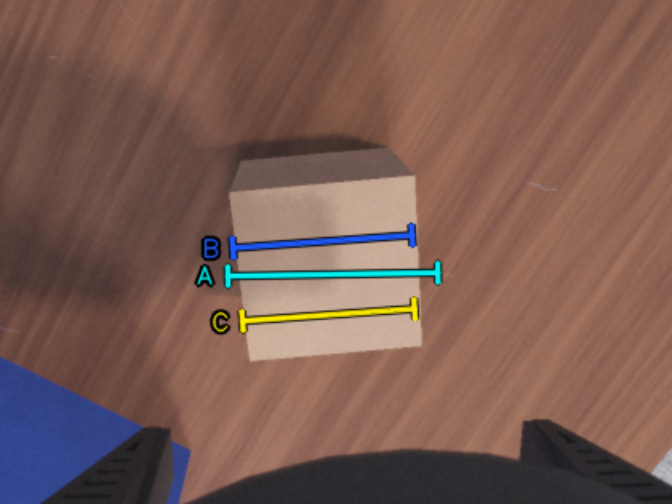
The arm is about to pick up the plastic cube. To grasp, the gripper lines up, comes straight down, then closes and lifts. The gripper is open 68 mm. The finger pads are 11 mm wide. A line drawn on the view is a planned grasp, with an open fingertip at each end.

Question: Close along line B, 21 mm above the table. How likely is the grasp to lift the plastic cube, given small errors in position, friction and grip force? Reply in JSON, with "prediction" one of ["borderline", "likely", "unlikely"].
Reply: {"prediction": "likely"}
